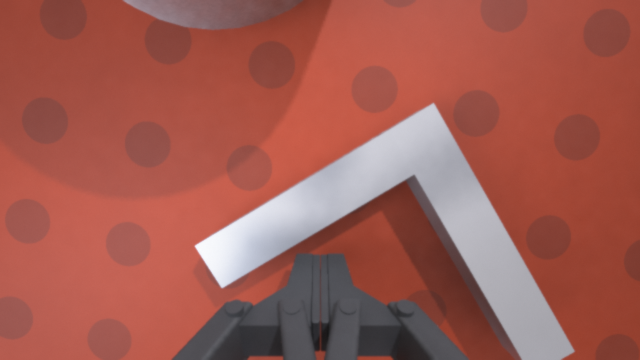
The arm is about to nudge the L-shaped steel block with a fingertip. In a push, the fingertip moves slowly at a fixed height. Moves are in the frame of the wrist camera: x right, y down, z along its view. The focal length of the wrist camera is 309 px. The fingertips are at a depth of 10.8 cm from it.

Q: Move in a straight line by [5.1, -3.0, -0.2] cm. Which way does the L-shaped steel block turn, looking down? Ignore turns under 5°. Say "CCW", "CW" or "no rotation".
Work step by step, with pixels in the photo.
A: The push goes from [320, 267] to [468, 180].
In the photo, it goes mostly right.
The center of mass is at [399, 223].
The push's line passes through the center of mass.
Pushing right, through the center of mass, slides it with almost no turn.
Answer: no rotation
